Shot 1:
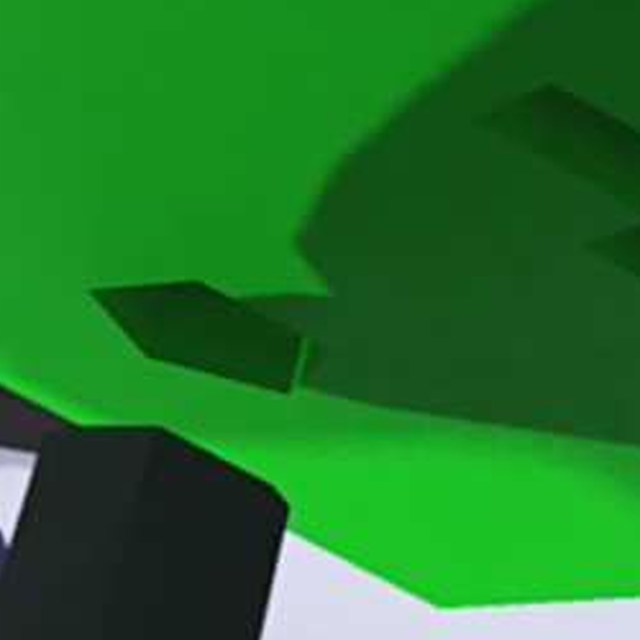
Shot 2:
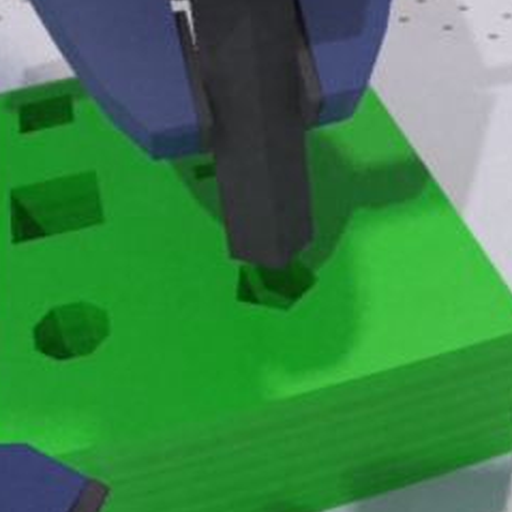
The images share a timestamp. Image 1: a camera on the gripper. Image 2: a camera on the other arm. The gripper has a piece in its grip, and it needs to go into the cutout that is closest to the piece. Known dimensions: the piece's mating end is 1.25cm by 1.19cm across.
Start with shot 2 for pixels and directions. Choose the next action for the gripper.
It's lined up and straight, so guide it straight in.
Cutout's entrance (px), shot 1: x=208, y=335
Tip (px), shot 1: x=171, y=465
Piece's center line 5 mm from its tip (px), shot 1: x=146, y=561
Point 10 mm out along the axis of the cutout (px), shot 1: x=161, y=517
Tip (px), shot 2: x=269, y=244
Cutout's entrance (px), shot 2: x=274, y=280
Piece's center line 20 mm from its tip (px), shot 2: x=254, y=129
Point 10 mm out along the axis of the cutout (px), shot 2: x=268, y=229
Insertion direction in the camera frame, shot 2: [0.02, 0.80, 0.60]
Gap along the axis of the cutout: 7.3 mm
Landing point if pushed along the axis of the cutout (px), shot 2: x=274, y=281
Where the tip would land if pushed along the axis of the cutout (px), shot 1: x=205, y=335
